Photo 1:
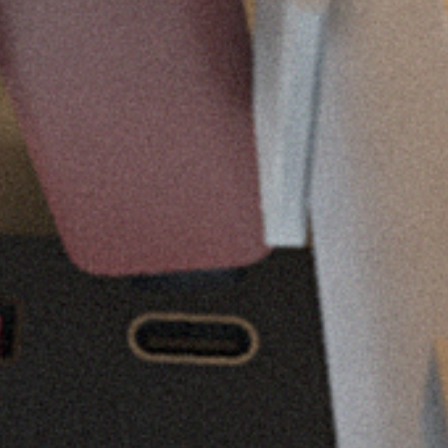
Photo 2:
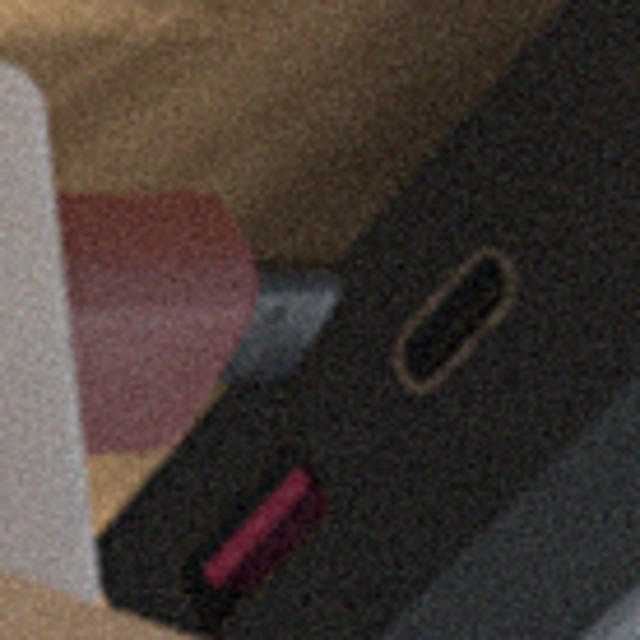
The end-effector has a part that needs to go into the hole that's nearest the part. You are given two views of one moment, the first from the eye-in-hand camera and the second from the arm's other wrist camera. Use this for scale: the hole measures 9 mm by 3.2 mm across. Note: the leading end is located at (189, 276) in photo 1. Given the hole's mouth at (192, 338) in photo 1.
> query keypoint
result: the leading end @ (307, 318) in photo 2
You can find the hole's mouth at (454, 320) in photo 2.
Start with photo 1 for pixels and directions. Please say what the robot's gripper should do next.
Tilt the part's tail end 11° right, pivoting on its leading end. Shift the part 0.7 mm right. Then guide it straight in.

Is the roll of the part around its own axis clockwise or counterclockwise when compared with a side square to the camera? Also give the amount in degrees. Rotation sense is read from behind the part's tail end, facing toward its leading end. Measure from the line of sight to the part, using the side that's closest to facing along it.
13° clockwise
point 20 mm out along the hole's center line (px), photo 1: (208, 197)
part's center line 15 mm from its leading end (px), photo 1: (155, 157)
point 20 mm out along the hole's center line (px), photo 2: (161, 286)
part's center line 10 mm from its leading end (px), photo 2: (137, 324)
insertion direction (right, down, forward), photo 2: [0.84, 0.14, 0.53]
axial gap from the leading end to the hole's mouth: 10.0 mm
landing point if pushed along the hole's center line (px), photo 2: (449, 335)
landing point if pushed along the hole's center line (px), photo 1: (182, 342)
